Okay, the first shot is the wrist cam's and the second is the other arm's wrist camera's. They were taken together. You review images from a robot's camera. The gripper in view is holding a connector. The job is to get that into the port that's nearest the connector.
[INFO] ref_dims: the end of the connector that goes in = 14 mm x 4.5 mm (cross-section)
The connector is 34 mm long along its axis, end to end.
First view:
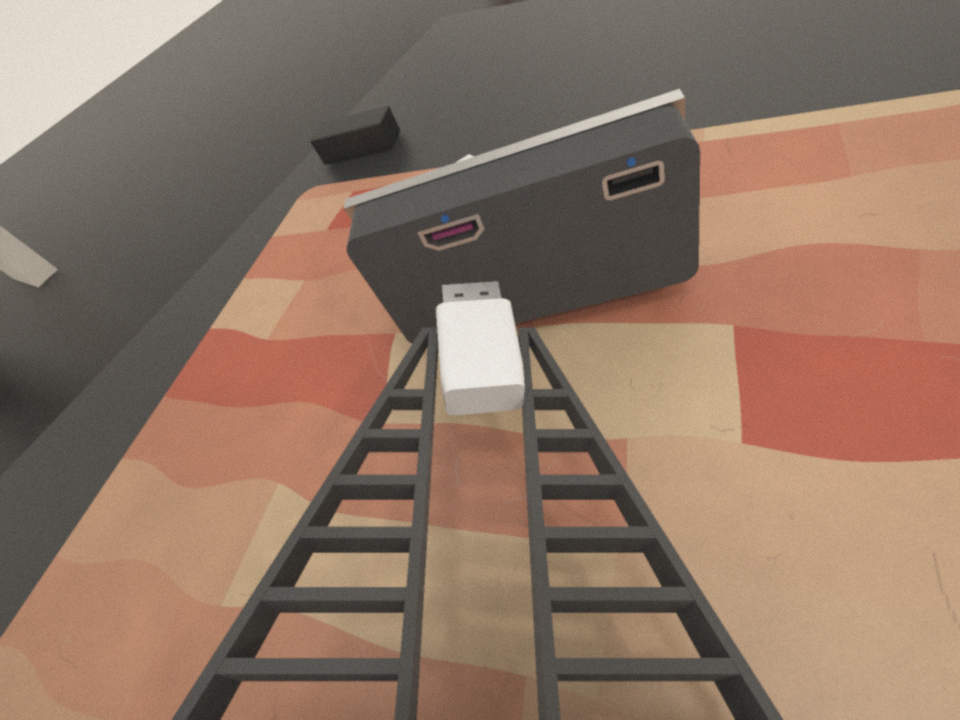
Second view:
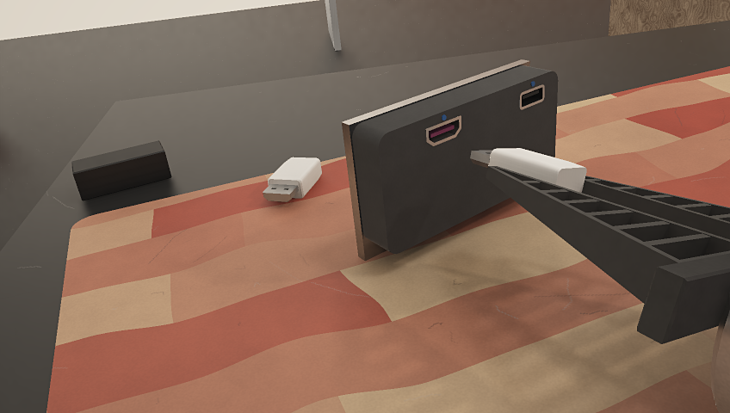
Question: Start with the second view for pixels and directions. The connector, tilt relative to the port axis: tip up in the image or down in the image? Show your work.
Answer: Tip at [482, 156]
30 mm back along its center line: [558, 179]
If it were straight, that would be at [553, 181]
The difference has a component of 3.6 px up in the image
At about 3.26 px/mm, that's 3.6 / 3.26 = 1.1 mm
Its back end leans asin(1.1 / 30) = 2° that way, so its tip points down in the image
Answer: Down
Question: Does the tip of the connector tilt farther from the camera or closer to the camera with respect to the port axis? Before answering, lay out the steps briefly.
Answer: If it were straight, the connector would be seen about 50° from end-on
It's seen about 54° from end-on
Its back end leans 54 - 50 = 4° farther from the camera, so its tip points closer to the camera
Answer: Closer
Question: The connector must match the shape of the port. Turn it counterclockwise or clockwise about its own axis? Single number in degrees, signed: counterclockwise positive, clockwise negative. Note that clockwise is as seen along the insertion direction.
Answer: 18
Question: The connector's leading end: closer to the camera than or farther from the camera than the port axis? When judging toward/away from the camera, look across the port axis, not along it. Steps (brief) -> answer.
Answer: The second view: tip at [482, 156], port at [444, 131]
The first view: tip at [470, 289], port at [452, 234]
Let g be the gap along the axis, d the offset away from the second view's camera, and s the offset downward in the second view
s ≈ 3.7 mm
In the second view it looks 15.2 mm out along the axis: 0.72 g + 0.69 d - 0.01 s = 15.2
In the first view it looks 4.5 mm across the axis (right is positive): 0.99 d - 0.17 s = 4.5
Solving: g = 16.2 mm, d = 5.2 mm
Answer: Farther
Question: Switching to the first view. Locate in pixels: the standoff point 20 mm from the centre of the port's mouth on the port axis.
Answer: [452, 286]
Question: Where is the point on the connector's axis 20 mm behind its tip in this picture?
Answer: [478, 348]
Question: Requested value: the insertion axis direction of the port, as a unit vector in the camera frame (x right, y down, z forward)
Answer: [-0.03, -0.78, 0.62]
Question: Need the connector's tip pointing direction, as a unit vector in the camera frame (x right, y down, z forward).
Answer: [-0.10, -0.77, 0.63]
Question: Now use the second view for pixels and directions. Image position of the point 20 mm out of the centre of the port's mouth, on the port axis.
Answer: [485, 145]
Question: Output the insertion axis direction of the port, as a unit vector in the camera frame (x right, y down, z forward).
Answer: [-0.60, -0.32, 0.74]
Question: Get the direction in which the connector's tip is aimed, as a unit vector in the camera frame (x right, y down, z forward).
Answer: [-0.65, -0.29, 0.70]
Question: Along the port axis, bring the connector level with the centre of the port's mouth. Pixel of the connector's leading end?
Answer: [450, 145]
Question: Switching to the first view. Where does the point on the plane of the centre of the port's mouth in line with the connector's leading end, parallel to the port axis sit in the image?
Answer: [469, 248]
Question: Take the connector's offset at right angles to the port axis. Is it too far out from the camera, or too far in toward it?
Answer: Too far out from the camera, 4.7 mm.
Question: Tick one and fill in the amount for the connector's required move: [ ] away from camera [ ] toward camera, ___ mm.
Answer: Toward camera, 4.7 mm
